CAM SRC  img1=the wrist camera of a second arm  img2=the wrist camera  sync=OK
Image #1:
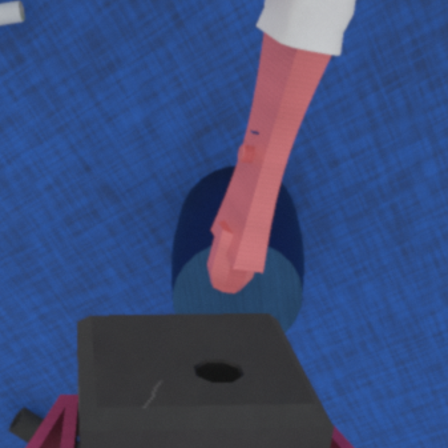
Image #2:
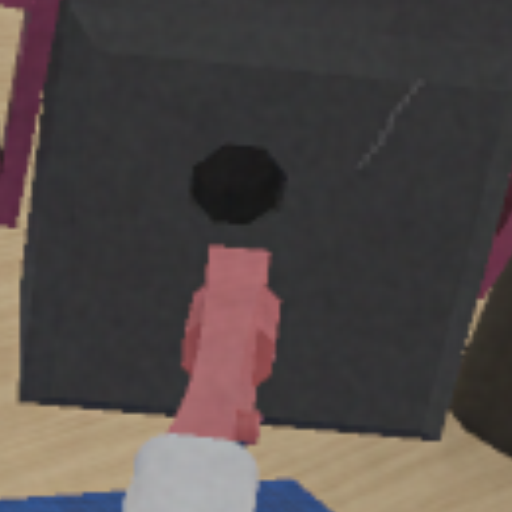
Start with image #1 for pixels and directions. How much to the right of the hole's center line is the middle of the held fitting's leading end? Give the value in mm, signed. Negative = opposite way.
0
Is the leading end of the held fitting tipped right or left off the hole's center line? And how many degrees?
10.0° left
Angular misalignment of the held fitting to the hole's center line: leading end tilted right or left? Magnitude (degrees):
10.0° left
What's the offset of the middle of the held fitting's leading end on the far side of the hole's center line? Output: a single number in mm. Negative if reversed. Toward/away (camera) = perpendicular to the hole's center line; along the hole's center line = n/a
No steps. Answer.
2
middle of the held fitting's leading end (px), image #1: x=225, y=286
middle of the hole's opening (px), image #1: x=218, y=370
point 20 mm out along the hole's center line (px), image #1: x=231, y=233
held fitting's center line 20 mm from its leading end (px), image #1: x=268, y=136
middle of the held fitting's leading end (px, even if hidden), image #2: x=238, y=299
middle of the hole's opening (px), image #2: x=237, y=188
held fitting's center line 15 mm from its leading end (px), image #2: x=217, y=403
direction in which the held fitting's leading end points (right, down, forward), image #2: [0.18, -0.57, 0.80]
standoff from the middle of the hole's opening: 12 mm
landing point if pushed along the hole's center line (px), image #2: x=228, y=215
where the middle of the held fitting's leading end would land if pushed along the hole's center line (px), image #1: x=218, y=363
